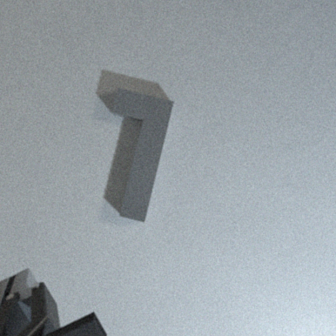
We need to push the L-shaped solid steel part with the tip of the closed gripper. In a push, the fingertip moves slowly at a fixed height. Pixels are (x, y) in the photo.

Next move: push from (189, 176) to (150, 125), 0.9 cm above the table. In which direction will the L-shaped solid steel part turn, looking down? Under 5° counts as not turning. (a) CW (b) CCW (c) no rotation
b
